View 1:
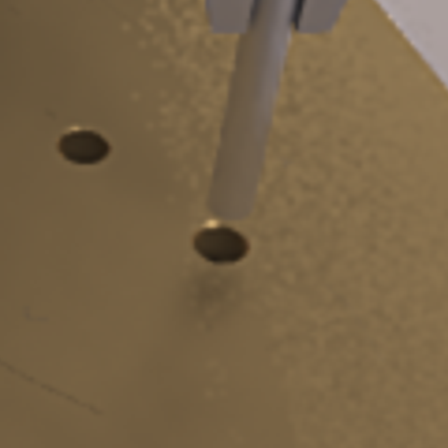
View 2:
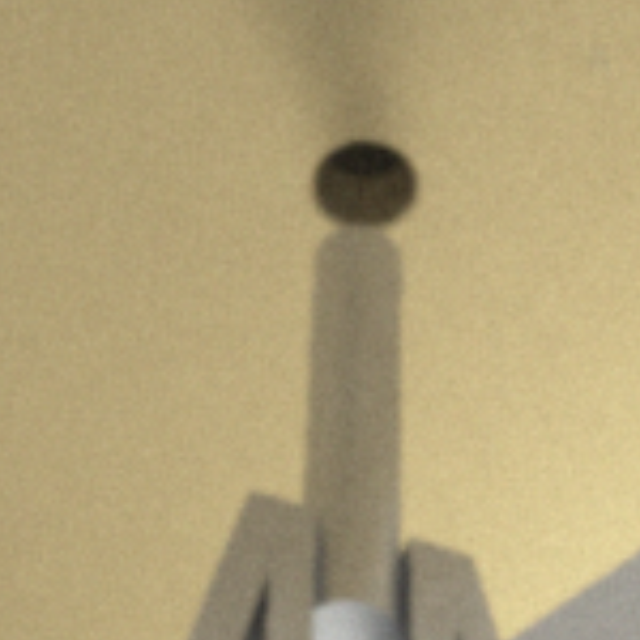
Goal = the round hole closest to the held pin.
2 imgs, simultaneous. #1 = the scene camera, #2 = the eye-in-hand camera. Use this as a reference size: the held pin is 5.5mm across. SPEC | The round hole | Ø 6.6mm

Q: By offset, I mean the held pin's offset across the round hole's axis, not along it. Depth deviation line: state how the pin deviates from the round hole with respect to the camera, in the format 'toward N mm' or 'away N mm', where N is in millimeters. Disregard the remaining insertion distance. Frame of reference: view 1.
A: toward 0.8 mm
